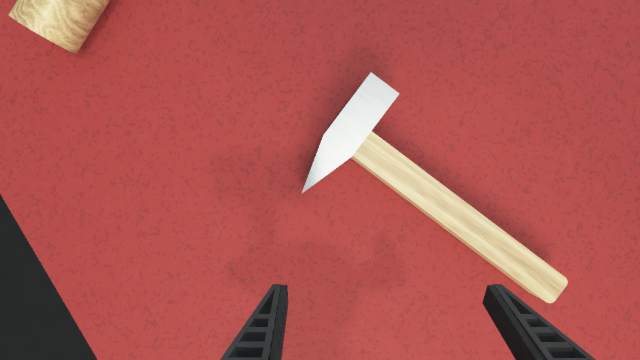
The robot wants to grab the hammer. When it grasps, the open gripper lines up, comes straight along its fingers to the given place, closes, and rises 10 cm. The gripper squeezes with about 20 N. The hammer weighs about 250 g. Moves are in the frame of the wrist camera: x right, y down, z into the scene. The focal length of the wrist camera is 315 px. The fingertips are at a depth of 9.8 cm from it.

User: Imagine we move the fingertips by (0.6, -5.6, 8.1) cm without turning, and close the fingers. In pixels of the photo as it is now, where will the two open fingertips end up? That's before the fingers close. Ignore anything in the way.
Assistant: (312, 144) and (419, 144)

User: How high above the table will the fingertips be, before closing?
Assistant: 2.7 cm

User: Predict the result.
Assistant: The fingers miss it, and close on air.

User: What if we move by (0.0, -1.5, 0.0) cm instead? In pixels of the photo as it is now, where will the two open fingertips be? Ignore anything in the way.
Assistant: (288, 244) and (484, 244)

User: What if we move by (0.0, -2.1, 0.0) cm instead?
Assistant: (288, 227) and (484, 227)

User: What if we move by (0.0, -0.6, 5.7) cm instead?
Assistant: (299, 239) and (423, 239)

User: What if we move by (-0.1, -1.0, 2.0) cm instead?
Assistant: (291, 247) and (453, 246)

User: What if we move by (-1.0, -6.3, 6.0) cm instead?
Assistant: (281, 124) and (402, 123)

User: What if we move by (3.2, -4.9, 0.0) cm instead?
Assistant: (390, 137) and (587, 137)

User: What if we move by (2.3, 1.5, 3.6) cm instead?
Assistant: (350, 299) and (494, 299)

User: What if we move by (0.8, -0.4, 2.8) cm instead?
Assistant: (315, 257) and (468, 257)
